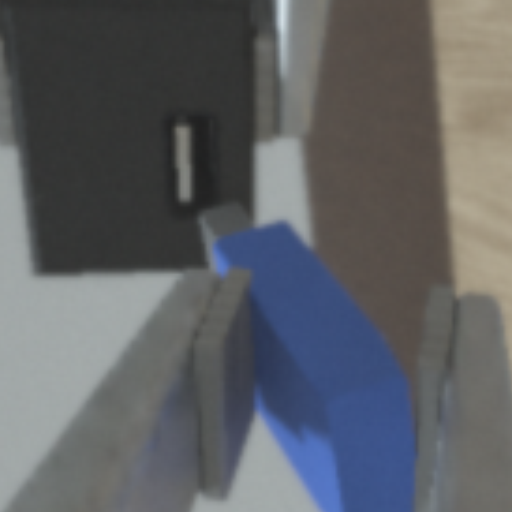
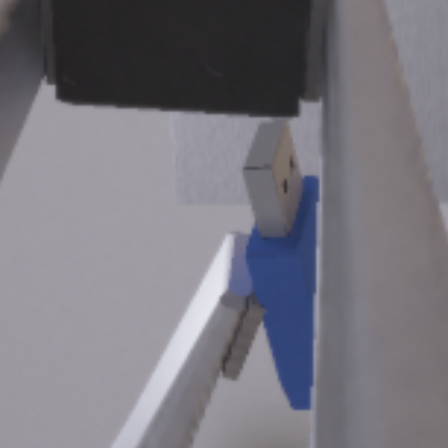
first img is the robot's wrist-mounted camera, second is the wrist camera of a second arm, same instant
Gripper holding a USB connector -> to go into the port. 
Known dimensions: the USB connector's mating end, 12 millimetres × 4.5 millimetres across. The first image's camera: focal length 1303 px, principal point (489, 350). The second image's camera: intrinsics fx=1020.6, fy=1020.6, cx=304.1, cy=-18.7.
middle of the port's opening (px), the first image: (191, 166)
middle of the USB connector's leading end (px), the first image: (226, 253)
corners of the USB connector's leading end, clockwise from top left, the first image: (197, 211), (237, 200), (254, 292), (216, 304)
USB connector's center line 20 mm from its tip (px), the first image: (289, 340)
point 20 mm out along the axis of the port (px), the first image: (196, 242)
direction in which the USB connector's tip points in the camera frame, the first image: [-0.46, -0.49, 0.74]
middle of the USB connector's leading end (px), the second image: (265, 142)
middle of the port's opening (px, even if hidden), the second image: (245, 39)
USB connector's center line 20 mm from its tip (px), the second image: (293, 255)
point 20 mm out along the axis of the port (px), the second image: (240, 166)
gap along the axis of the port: 17.6 mm
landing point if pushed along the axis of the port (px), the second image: (270, 31)
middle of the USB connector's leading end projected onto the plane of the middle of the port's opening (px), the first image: (219, 186)

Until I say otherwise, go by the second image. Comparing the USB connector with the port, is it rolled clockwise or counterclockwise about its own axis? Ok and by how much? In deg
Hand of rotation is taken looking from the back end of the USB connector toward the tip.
8° counterclockwise

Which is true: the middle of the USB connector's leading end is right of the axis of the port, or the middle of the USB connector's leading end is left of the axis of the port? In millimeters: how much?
3.4 mm right

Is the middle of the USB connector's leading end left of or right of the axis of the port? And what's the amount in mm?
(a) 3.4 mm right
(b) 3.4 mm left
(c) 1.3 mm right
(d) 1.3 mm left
a

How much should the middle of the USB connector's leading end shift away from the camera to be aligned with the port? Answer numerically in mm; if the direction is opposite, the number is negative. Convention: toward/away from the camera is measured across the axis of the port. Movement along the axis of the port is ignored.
-2.6

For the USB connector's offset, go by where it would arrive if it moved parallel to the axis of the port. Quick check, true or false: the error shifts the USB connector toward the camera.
False

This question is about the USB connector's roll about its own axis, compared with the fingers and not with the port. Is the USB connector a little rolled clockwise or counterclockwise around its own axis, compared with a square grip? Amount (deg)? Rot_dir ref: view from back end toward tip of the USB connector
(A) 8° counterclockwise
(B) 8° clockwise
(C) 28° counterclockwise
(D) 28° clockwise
A

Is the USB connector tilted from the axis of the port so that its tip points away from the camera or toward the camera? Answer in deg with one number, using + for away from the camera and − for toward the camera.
1
